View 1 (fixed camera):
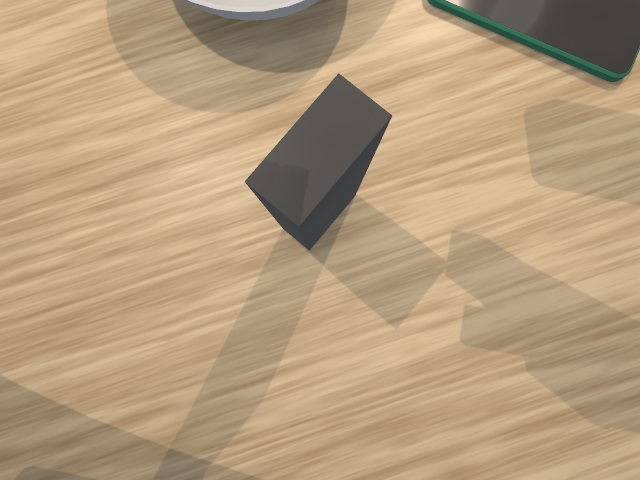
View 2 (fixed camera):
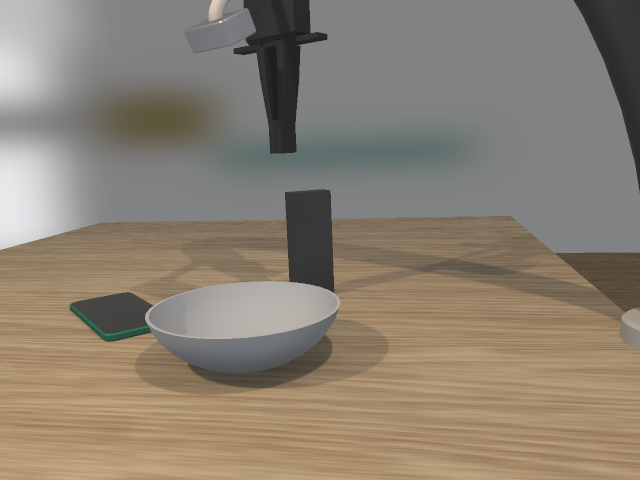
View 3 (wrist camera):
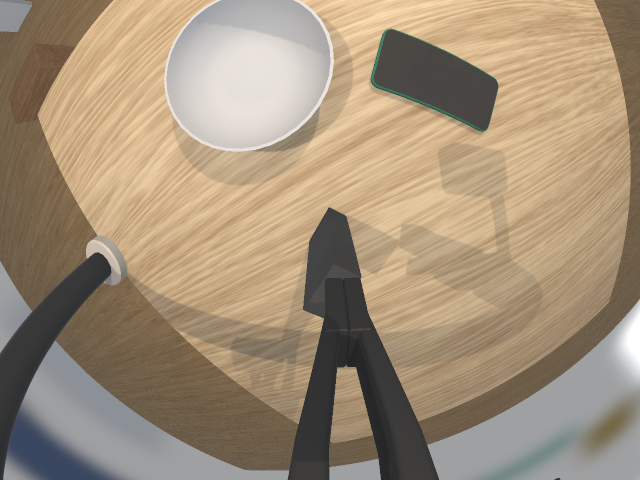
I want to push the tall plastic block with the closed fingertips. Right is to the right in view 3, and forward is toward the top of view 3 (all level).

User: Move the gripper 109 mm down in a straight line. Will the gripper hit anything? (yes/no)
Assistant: yes
